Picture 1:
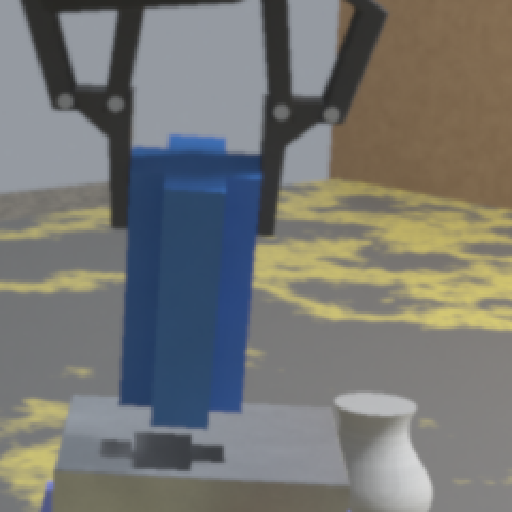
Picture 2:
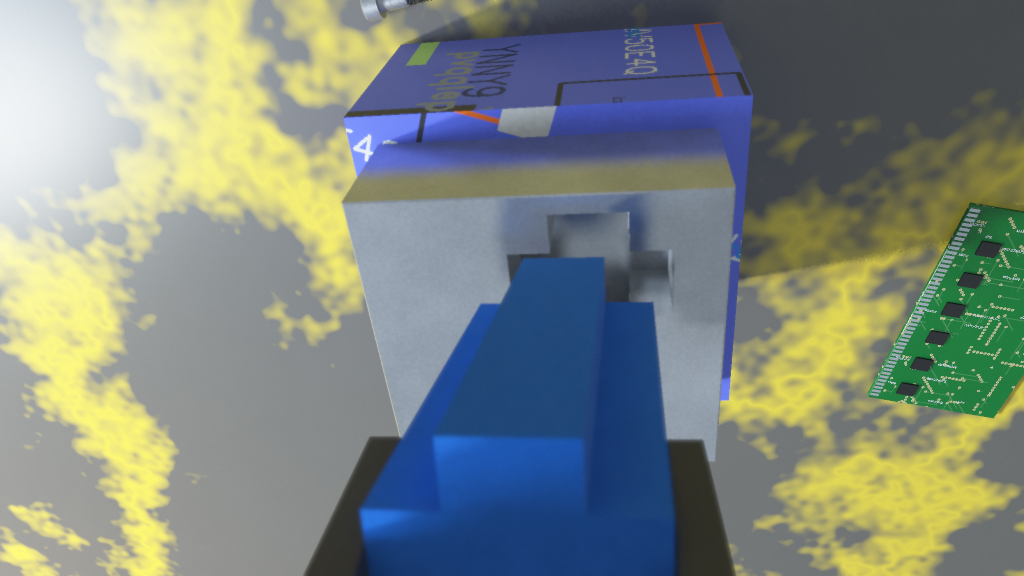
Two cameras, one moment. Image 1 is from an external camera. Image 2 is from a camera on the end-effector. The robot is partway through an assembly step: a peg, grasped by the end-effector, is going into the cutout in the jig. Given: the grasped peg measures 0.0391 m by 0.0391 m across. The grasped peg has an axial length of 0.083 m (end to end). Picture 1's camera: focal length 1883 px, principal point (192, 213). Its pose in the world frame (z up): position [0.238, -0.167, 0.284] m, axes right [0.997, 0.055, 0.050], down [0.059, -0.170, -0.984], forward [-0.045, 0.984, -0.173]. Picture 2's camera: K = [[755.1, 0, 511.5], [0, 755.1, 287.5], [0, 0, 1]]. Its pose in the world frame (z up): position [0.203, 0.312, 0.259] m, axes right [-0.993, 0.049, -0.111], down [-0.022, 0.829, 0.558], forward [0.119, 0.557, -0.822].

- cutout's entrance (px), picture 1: (162, 450)
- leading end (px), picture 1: (180, 394)
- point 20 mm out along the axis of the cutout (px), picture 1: (165, 390)
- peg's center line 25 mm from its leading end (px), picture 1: (185, 327)
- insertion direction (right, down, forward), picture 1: [-0.05, 0.98, 0.17]
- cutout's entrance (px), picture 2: (590, 285)
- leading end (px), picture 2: (566, 340)
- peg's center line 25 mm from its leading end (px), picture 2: (557, 385)
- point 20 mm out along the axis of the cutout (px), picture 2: (588, 334)
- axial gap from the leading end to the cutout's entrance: 1.83 cm
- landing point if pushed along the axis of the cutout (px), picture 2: (570, 294)
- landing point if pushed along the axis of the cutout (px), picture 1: (178, 449)
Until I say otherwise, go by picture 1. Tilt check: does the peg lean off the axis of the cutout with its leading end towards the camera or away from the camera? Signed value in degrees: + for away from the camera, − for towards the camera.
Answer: 17
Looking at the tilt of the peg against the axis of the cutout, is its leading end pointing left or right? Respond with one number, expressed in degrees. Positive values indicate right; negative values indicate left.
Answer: -1
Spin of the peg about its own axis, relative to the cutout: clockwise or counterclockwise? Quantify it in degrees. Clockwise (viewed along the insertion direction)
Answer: 0°
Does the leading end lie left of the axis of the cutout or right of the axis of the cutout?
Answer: right
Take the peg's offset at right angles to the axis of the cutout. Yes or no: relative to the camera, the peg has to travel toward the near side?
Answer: Yes
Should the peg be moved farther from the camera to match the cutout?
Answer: No
